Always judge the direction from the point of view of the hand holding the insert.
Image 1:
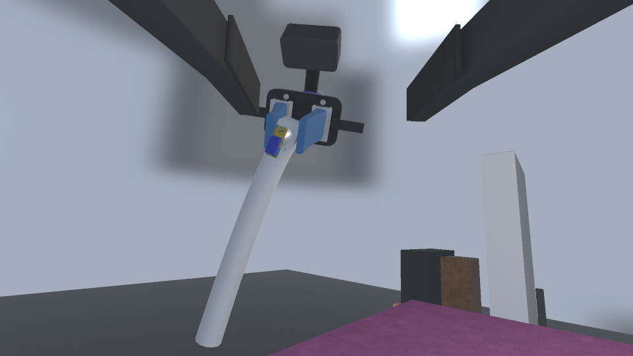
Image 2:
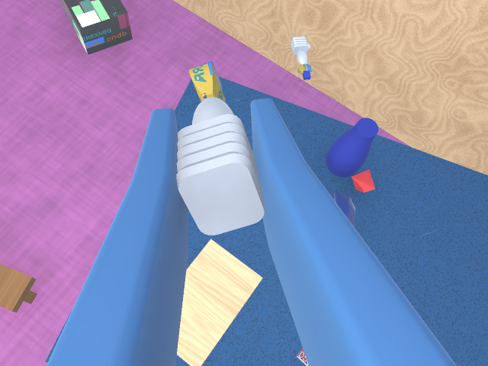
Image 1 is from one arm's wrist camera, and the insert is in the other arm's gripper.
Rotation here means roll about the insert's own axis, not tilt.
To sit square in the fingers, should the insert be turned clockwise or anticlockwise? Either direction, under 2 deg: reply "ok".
clockwise

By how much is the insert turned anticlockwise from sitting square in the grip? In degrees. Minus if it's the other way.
13.9
